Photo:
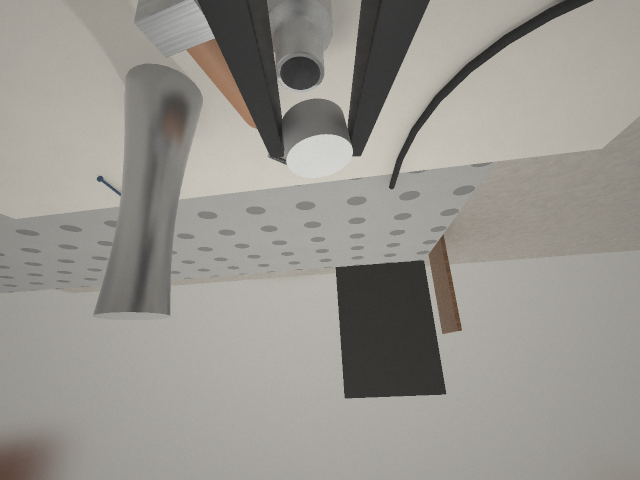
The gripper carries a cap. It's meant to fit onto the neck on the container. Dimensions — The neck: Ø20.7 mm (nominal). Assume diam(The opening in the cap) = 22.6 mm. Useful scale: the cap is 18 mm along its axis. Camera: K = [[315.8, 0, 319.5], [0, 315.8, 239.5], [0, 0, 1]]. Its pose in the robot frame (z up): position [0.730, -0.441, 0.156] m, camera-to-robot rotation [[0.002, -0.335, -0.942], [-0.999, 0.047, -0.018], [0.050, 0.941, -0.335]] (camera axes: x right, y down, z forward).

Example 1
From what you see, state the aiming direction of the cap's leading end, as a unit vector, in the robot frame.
[-0.06, 0.12, -0.99]
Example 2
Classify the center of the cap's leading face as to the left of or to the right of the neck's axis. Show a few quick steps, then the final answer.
Leading end at (312, 123), neck at (300, 74)
Gap along the axis ≈ 21.4 mm
Pushed straight on, it lands at (310, 83)
Its miss has a component of 10.0 px right
Scale that way ≈ 2.32 px/mm
Offset = 10.0 / 2.32 = 4.3 mm
Final answer: right
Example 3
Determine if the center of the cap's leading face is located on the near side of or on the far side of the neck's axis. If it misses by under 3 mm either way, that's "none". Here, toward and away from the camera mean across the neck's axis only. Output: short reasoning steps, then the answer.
Leading end at (312, 123), neck at (300, 74)
Gap along the axis ≈ 21.4 mm
Pushed straight on, it lands at (310, 83)
Its miss has a component of 10.1 px to the far side
Scale that way ≈ 1.89 px/mm
Offset = 10.1 / 1.89 = 5.3 mm
Final answer: far side
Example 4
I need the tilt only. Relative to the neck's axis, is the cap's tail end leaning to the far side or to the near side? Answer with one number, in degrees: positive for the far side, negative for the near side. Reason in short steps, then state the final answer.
If it were straight, the cap would be seen about 50° from end-on
It's seen about 47° from end-on
Its tail end leans 50 - 47 = 3° to the near side, so its leading end points to the far side
Final answer: -3
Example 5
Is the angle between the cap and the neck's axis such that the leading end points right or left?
left
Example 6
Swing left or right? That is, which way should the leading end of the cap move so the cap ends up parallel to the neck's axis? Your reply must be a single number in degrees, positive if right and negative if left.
+7
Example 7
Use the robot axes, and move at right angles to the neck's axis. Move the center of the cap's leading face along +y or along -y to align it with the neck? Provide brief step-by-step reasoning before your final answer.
Move right ≈ -4.3 mm, along [0.00, -1.00, 0.00]
Move to the far side ≈ -5.3 mm, along [-1.00, 0.00, 0.00]
y: -4.3 × -1.0 + -5.3 × 0.0 = 4.3 mm
Final answer: +y
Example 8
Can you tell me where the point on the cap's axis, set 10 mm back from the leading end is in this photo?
(316, 142)
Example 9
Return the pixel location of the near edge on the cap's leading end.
(311, 98)
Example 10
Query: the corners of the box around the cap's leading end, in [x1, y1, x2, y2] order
[281, 97, 344, 145]
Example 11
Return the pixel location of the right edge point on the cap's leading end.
(344, 119)
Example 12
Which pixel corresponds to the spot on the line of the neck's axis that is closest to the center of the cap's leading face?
(301, 115)
